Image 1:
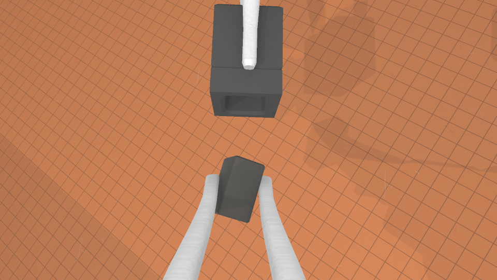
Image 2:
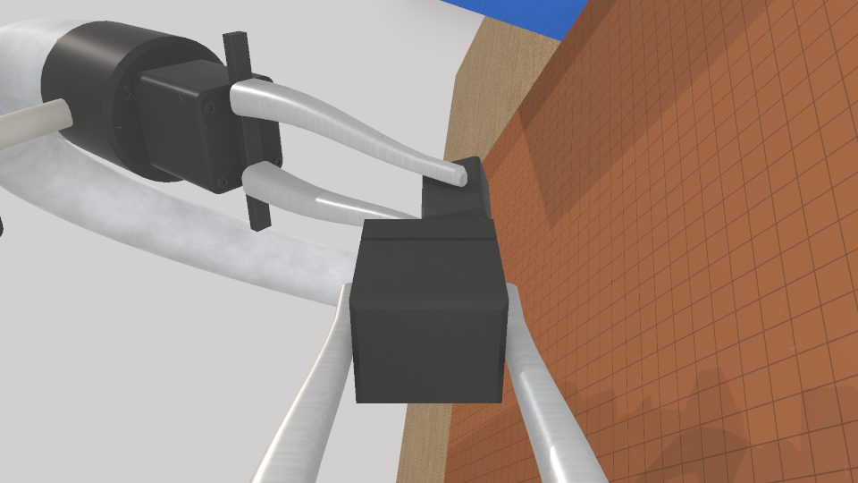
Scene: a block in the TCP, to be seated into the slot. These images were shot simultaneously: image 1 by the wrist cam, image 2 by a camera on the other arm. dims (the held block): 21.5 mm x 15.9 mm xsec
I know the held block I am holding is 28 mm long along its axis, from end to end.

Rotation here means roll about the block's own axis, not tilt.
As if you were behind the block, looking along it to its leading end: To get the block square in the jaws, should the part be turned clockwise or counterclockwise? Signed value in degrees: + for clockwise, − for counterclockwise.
-18

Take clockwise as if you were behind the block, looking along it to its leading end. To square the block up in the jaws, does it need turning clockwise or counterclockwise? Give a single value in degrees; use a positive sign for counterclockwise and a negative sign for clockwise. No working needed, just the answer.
18

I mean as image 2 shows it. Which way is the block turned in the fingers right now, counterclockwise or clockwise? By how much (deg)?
18° counterclockwise
